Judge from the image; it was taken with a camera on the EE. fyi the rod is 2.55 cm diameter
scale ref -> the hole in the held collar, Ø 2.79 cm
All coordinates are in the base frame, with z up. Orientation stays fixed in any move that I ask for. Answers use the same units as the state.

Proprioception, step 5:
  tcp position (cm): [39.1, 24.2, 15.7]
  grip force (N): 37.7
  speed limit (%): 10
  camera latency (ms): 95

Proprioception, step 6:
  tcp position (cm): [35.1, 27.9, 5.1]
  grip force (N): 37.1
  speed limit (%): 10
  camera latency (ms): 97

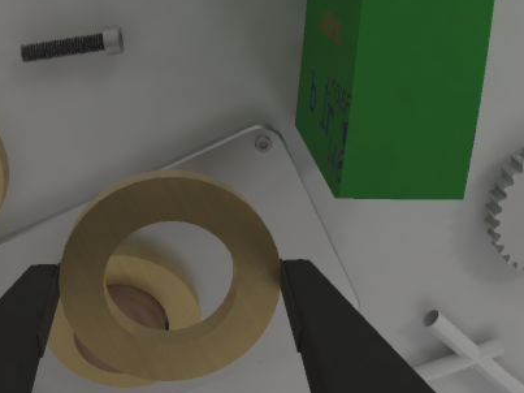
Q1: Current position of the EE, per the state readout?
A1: [35.1, 27.9, 5.1]
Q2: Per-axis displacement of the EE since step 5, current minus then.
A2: [-4.0, 3.7, -10.6]
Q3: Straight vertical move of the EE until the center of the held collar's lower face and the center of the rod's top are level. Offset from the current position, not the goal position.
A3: [0.0, 0.0, -2.9]
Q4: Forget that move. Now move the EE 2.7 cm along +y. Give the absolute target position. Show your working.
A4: Now at [35.1, 27.9, 5.1]
Move by [0.0, 2.7, 0.0]
x: 35.1 + 0.0 = 35.1
y: 27.9 + 2.7 = 30.6
z: 5.1 + 0.0 = 5.1
=> [35.1, 30.6, 5.1]
